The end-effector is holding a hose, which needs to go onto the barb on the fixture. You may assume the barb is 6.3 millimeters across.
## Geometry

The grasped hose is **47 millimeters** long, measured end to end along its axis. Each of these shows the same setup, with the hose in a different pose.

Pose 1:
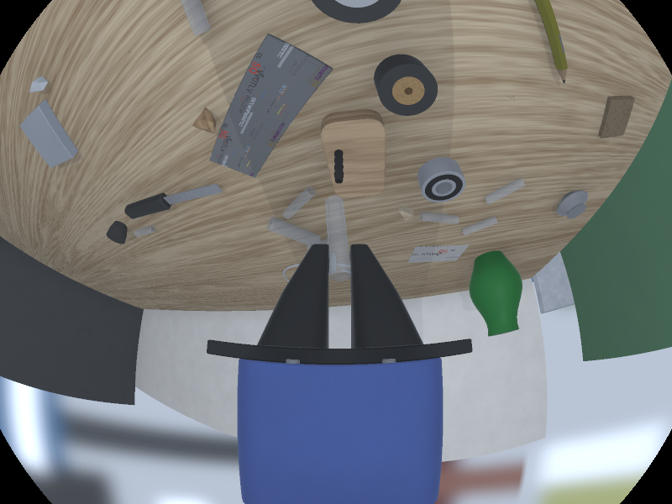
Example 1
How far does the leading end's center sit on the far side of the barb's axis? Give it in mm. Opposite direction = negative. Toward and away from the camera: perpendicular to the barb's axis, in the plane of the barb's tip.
-4.2

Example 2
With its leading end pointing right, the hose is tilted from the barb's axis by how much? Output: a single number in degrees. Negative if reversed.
-4

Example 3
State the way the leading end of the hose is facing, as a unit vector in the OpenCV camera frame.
[-0.07, -0.85, 0.52]

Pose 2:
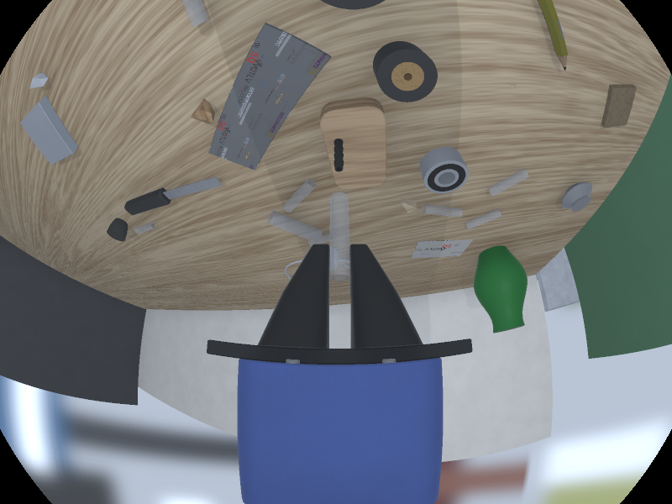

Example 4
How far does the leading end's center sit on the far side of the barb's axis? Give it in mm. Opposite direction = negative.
0.0

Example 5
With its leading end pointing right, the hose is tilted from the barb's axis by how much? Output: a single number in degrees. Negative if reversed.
0

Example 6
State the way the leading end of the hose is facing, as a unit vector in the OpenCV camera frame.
[0.00, -0.90, 0.44]

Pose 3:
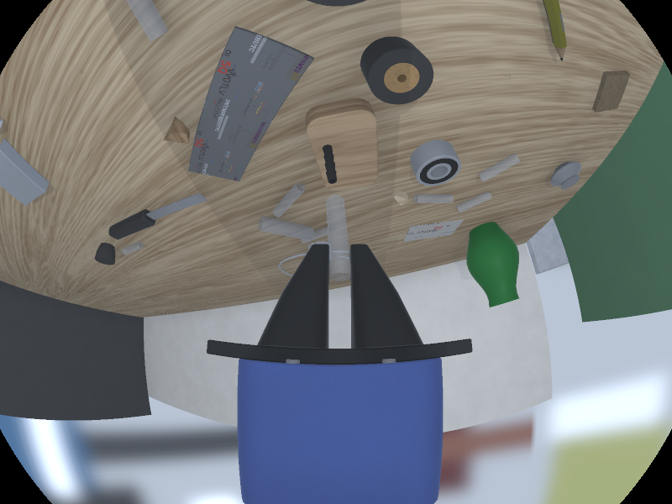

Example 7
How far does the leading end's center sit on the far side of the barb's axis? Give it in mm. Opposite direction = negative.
+2.2

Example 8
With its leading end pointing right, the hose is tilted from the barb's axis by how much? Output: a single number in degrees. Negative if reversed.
+3

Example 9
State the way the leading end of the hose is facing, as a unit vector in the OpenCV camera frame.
[-0.06, -0.85, 0.52]
